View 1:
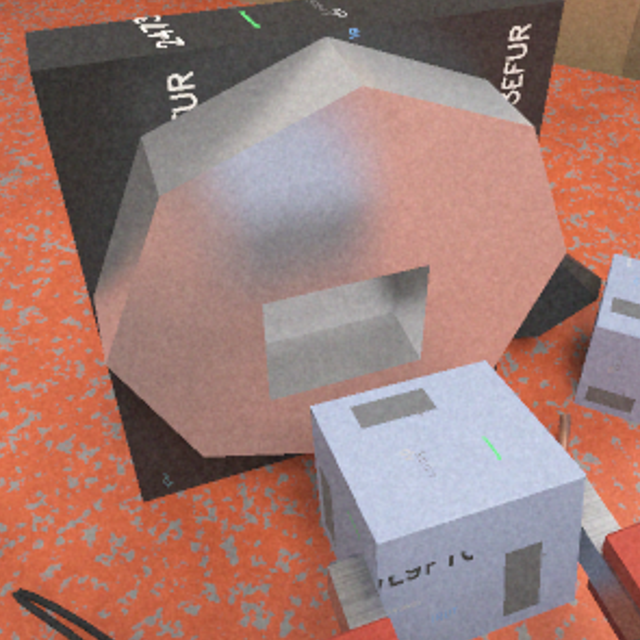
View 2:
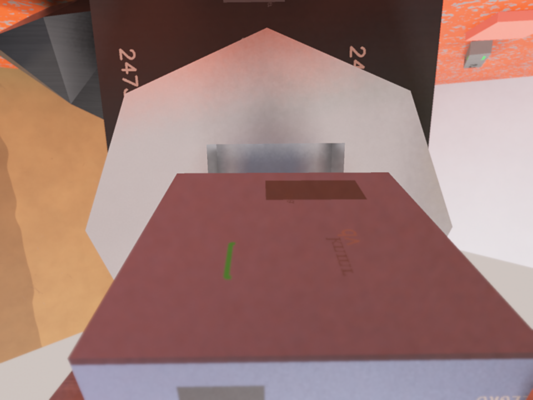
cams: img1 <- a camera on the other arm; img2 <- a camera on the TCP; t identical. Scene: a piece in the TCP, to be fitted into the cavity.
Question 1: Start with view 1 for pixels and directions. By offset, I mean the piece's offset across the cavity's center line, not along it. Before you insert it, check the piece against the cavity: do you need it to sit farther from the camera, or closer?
Farther

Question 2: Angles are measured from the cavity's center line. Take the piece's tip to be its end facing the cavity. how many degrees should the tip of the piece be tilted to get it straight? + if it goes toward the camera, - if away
+14°
